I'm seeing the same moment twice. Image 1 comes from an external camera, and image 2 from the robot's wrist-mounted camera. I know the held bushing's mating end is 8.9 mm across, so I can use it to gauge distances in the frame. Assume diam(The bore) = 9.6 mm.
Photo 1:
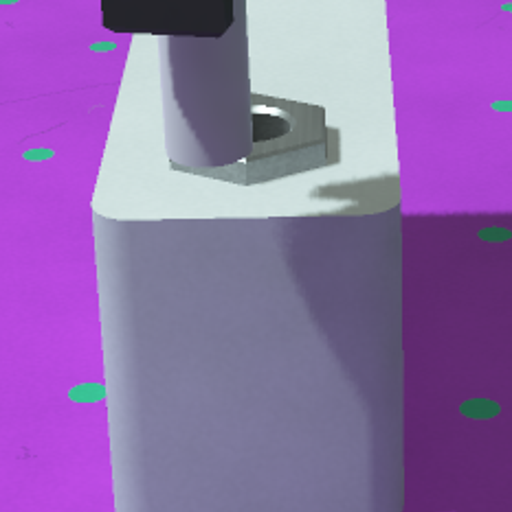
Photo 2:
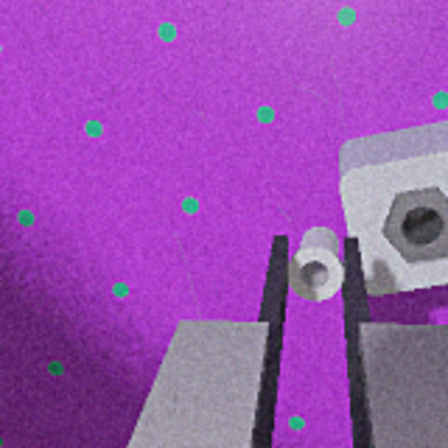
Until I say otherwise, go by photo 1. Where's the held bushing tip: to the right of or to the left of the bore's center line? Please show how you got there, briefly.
Tip at (209, 148), bore at (248, 123)
Gap along the axis ≈ 7.8 mm
Pushed straight in, it lands at (213, 217)
Its miss has a component of 39.5 px left
Scale that way ≈ 9.28 px/mm
Offset = 39.5 / 9.28 = 4.3 mm
Answer: left
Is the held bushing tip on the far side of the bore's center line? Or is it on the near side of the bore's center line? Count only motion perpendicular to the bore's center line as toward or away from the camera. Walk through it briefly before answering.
Photo 1: tip at (209, 148), bore at (248, 123)
Photo 2: tip at (320, 244), bore at (422, 227)
Let g be the gap along the axis, d the offset away from photo 1's camera, and s the offset to the right in photo 1
s ≈ -4.3 mm
In photo 1 it looks -2.3 mm out along the axis: 0.92 g + 0.39 d = -2.3
In photo 2 it looks -23.9 mm across the axis (right is positive): 0.99 d - 0.11 s = -23.9
Solving: g = 7.9 mm, d = -24.6 mm
Answer: near side
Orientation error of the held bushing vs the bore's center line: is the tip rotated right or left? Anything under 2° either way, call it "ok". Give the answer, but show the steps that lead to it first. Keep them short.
Tip at (209, 148)
10 mm back along its center line: (203, 57)
If it were straight, that would be at (204, 55)
The difference has a component of 1.0 px left
At about 10.14 px/mm, that's 1.0 / 10.14 = 0.1 mm
Its rear end leans asin(0.1 / 10) = 1° that way, so its tip points right
Answer: ok
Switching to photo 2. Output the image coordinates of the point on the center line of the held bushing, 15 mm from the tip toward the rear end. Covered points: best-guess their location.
(316, 265)
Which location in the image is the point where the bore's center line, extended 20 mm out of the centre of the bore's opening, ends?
(432, 252)
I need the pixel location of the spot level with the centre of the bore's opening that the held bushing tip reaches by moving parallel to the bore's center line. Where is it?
(320, 234)
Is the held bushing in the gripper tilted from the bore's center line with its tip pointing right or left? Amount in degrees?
2° right
